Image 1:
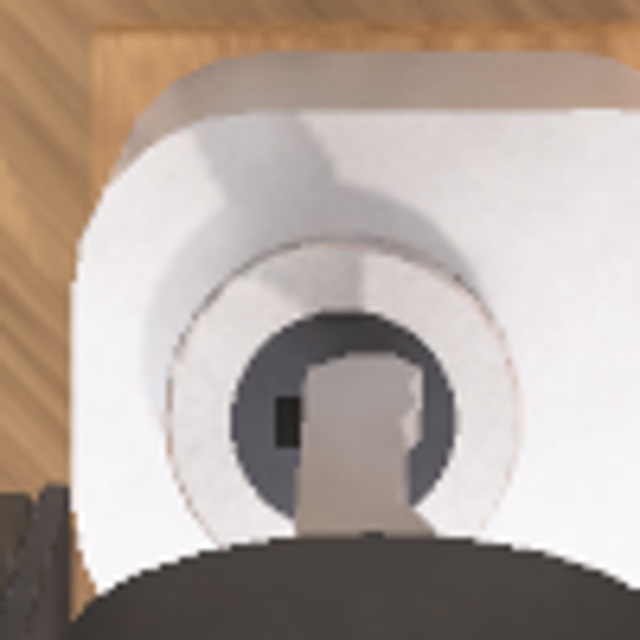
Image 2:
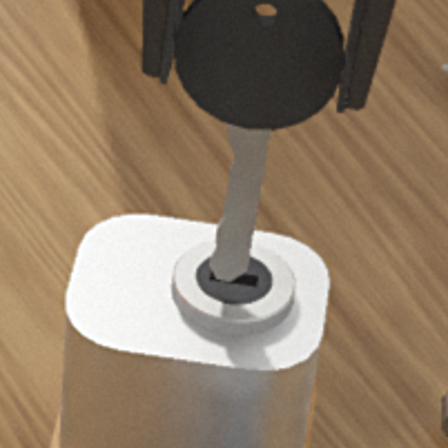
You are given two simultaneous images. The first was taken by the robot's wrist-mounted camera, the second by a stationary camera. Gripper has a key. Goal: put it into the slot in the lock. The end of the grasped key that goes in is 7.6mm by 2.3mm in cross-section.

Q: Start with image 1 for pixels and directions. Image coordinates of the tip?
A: [372, 373]
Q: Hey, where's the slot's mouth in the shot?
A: [343, 421]
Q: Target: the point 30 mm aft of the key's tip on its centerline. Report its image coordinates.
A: [372, 551]
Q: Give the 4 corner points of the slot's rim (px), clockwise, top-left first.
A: [274, 397], [413, 397], [413, 445], [274, 446]
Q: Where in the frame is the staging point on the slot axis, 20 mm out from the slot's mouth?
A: [349, 505]
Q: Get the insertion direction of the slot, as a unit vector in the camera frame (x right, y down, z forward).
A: [-0.03, -0.07, 1.00]
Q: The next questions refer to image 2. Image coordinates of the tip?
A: [223, 276]
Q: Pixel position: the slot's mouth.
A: [234, 278]
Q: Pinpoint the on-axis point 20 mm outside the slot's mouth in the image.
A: [245, 191]
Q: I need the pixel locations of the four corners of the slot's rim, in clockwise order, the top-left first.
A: [211, 269], [258, 276], [256, 287], [209, 280]
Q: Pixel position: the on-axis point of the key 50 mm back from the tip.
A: [263, 29]
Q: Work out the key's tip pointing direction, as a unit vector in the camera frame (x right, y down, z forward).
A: [-0.08, 0.80, 0.60]
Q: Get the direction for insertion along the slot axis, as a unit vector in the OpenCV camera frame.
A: [-0.04, 0.75, 0.66]
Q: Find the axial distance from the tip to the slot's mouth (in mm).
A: 3.3 mm
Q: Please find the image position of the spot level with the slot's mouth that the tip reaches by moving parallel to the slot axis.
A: [222, 290]
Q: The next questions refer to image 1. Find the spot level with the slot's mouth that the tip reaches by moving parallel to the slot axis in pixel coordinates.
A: [371, 361]
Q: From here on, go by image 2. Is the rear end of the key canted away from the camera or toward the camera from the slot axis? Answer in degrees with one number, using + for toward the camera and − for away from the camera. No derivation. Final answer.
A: -5
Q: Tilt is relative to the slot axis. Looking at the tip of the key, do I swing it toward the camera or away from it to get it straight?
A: Away
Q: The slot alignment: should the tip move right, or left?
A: Right
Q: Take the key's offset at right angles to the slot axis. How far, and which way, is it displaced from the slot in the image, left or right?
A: 1.8 mm left
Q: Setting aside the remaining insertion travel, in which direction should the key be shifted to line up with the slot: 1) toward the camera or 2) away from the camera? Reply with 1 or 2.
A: 2
